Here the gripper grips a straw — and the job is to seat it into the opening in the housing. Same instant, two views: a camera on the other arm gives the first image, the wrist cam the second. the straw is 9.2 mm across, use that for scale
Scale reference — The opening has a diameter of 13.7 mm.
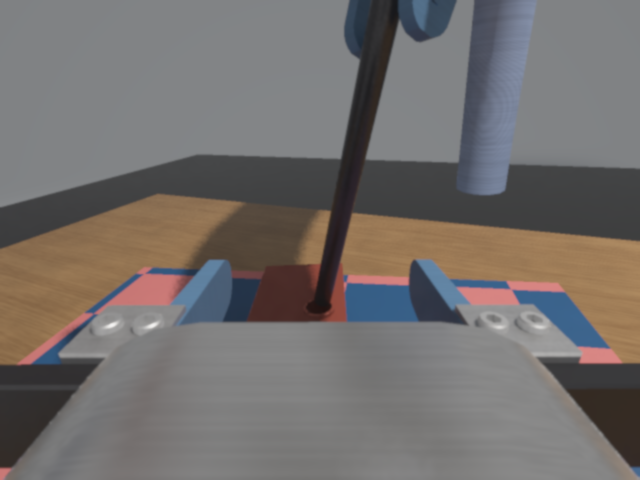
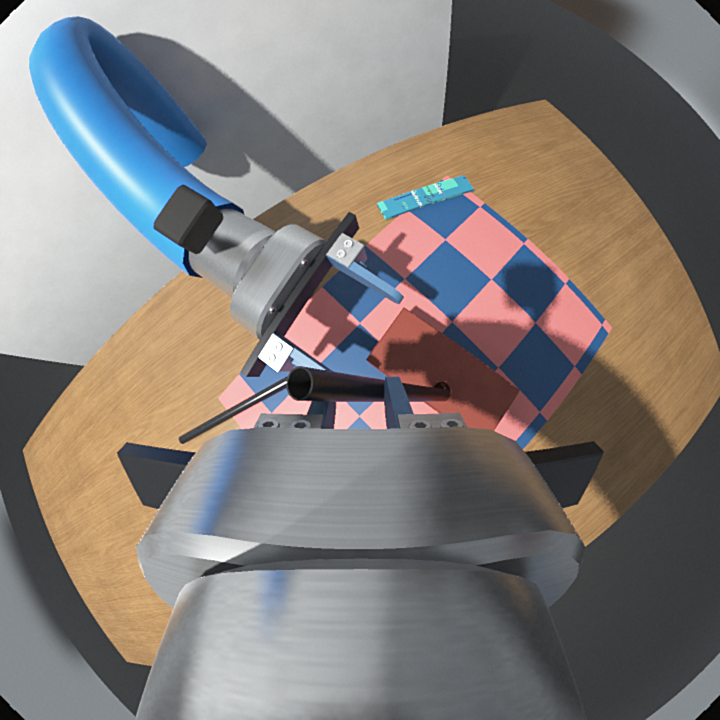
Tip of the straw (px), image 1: [322, 299]
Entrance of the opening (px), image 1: [318, 306]
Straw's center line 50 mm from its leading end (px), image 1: [337, 228]
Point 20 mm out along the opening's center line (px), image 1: [316, 273]
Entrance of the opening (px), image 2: [441, 390]
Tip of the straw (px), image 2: [444, 395]
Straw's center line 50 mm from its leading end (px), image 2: [425, 394]
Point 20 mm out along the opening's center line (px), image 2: [445, 390]
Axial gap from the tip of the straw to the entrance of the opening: 1.8 mm
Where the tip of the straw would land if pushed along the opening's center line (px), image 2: [443, 395]
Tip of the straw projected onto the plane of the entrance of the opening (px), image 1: [322, 302]
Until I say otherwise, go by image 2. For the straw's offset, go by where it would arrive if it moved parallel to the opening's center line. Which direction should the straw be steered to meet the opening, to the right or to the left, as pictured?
It should be steered to the left.
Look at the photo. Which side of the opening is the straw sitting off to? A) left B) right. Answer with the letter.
B
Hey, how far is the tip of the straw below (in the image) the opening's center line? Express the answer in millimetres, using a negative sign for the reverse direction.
3.6
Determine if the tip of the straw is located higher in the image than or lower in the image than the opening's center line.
Lower
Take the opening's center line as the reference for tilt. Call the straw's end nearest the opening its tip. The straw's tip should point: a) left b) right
a
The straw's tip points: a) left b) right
b
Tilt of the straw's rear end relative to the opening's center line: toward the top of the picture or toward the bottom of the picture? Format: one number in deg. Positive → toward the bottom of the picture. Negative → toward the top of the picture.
-1
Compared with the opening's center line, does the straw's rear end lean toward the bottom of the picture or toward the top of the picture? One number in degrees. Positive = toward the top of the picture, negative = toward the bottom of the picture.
1
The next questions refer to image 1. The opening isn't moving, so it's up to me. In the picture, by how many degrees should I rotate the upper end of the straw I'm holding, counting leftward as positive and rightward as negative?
10°
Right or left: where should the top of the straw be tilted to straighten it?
left
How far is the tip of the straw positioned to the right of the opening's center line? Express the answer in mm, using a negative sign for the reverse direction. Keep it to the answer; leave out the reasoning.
2.1
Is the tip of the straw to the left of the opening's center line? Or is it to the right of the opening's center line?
Right
